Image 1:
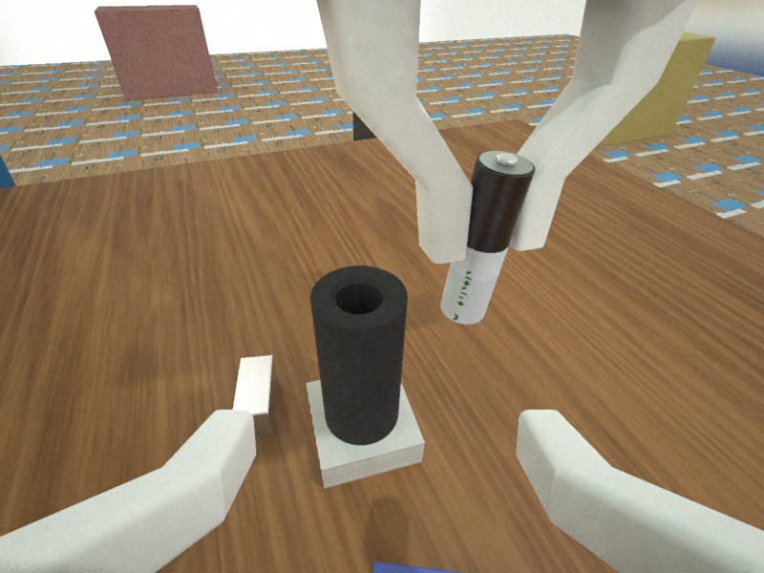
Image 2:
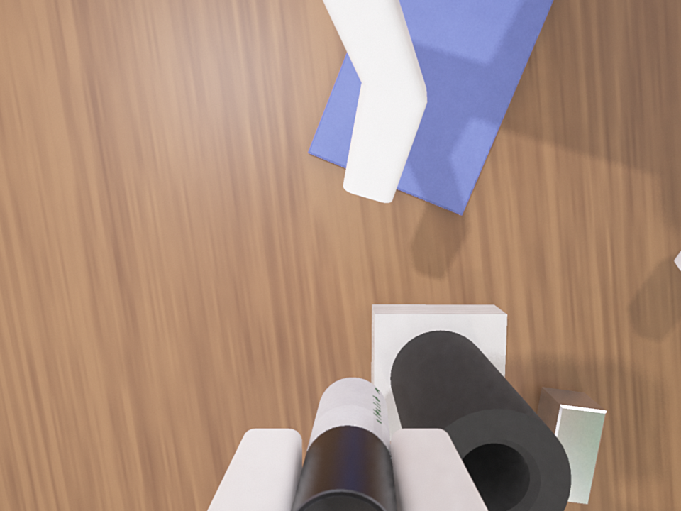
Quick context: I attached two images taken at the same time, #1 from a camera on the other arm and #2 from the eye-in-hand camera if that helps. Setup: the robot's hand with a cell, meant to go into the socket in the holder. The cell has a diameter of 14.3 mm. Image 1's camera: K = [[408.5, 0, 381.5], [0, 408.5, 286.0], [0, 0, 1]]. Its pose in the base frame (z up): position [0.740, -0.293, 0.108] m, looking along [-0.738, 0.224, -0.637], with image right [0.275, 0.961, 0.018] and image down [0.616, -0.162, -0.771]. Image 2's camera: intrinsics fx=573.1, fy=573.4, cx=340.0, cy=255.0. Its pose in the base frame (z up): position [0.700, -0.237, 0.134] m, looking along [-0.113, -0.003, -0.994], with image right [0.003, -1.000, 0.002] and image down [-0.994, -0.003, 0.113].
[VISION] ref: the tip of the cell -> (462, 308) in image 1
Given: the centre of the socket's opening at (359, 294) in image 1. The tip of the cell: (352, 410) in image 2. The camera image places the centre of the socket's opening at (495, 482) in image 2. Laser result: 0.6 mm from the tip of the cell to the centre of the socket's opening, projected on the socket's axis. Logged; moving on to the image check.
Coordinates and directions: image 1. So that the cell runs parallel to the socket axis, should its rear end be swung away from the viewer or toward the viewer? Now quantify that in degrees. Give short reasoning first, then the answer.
Tip at (462, 308)
50 mm back along its center line: (506, 162)
If it were straight, that would be at (491, 158)
The difference has a component of 2.3 px toward the viewer
At about 1.69 px/mm, that's 2.3 / 1.69 = 1.4 mm
Its rear end leans asin(1.4 / 50) = 2° that way, so its tip points away from the viewer
Answer: 2° away

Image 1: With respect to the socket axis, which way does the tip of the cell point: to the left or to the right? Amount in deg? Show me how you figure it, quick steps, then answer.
Tip at (462, 308)
50 mm back along its center line: (506, 162)
If it were straight, that would be at (491, 158)
The difference has a component of 13.9 px to the right
At about 4.18 px/mm, that's 13.9 / 4.18 = 3.3 mm
Its rear end leans asin(3.3 / 50) = 4° that way, so its tip points to the left
Answer: 4° left

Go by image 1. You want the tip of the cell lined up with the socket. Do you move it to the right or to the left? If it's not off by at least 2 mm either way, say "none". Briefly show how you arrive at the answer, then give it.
Tip at (462, 308), socket at (359, 294)
Gap along the axis ≈ 0.6 mm
Pushed straight in, it lands at (462, 310)
Its miss has a component of 103.8 px to the right
Scale that way ≈ 3.04 px/mm
Offset = 103.8 / 3.04 = 34.1 mm
Answer: left

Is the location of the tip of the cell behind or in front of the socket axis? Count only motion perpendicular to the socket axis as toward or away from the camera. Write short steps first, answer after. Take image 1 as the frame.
Image 1: tip at (462, 308), socket at (359, 294)
Image 2: tip at (352, 410), socket at (495, 482)
Let g be the gap along the axis, d the offset away from image 1's camera, and s the offset to the right in image 1
s ≈ 34.1 mm
In image 1 it looks -5.4 mm out along the axis: 0.76 g + 0.64 d - 0.11 s = -5.4
In image 2 it looks -19.0 mm across the axis (right is positive): -0.77 d - 0.64 s = -19.0
Solving: g = 0.9 mm, d = -3.7 mm
Answer: in front

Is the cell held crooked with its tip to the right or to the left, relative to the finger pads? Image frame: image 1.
left
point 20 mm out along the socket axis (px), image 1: (358, 244)
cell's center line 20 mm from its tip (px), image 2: (349, 449)
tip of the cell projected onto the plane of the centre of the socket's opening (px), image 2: (352, 409)
